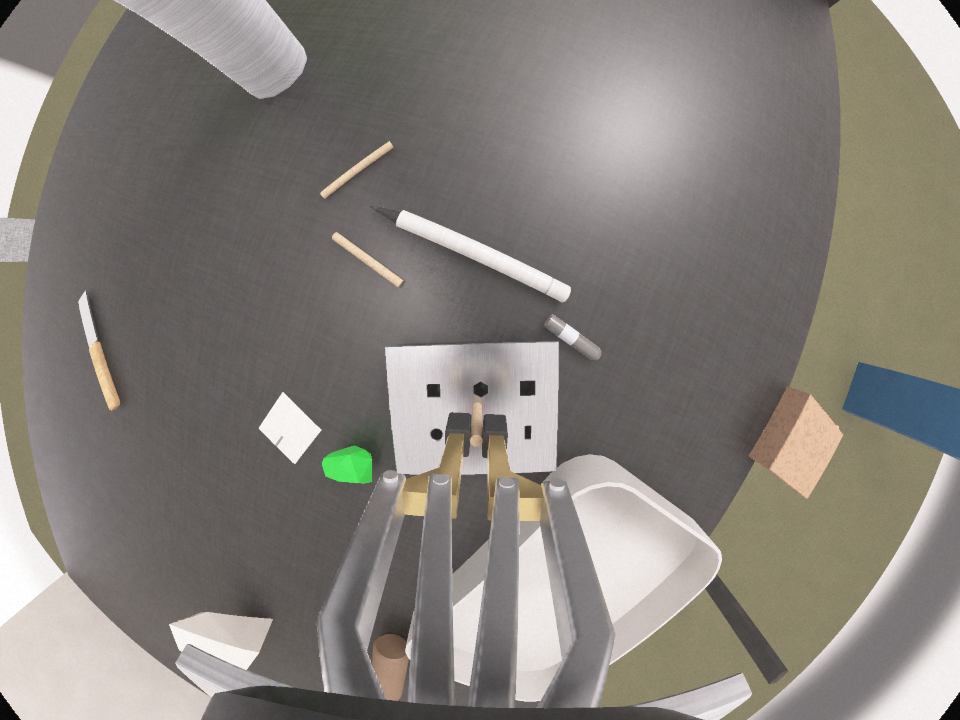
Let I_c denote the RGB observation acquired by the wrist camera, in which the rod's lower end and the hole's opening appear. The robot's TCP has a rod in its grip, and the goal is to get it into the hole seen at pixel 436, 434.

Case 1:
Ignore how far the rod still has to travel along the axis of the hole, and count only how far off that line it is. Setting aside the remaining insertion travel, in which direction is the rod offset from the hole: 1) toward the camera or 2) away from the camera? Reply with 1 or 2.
1
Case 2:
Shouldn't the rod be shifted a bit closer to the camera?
No
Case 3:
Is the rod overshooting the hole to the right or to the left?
right
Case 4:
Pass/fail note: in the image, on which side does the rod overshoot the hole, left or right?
Right
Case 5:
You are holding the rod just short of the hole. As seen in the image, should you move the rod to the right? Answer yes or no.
No
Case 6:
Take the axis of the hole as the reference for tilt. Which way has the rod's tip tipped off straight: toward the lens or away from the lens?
Away from the lens, by 2°.
